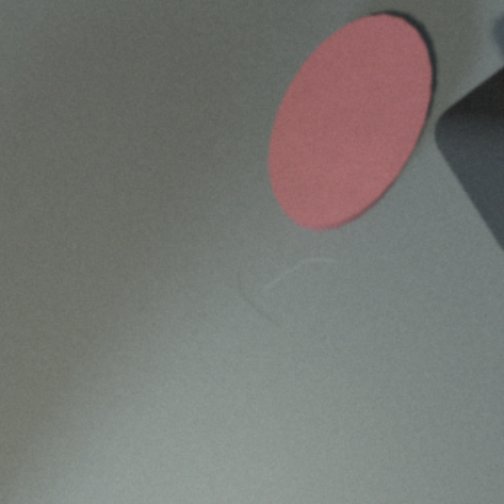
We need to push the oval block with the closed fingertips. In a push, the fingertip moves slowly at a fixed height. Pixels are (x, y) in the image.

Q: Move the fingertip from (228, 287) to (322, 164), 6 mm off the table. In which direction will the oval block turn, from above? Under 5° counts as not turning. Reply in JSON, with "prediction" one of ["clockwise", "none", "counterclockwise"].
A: {"prediction": "none"}
